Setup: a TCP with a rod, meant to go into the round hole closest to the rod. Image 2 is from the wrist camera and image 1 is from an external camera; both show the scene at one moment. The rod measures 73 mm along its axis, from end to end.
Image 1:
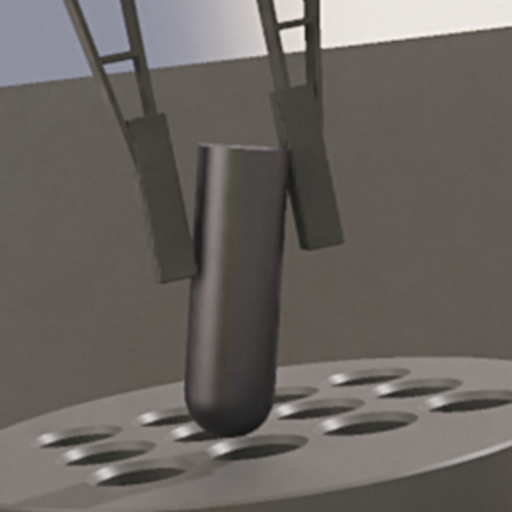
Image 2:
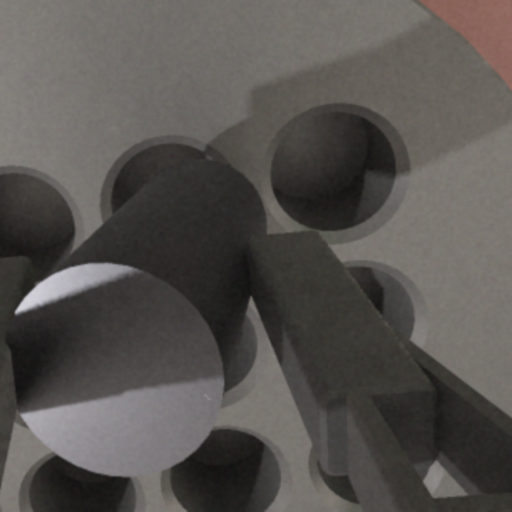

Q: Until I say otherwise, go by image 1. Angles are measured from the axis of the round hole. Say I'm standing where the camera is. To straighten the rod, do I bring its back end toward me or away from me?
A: Away
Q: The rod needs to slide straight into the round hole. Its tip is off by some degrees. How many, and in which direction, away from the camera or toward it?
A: 2 degrees, away from the camera.
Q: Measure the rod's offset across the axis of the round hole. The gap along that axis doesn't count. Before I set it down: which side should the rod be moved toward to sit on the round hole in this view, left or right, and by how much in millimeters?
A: Right, 6.7 millimeters
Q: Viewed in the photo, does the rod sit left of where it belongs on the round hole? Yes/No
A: Yes
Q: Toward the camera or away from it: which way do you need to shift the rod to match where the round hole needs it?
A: Away
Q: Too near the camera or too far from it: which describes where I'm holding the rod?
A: Too near the camera.
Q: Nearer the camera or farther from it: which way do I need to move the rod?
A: Farther from it.
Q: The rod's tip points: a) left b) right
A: a
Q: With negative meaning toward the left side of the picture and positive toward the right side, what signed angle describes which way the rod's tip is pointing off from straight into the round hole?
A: -12°
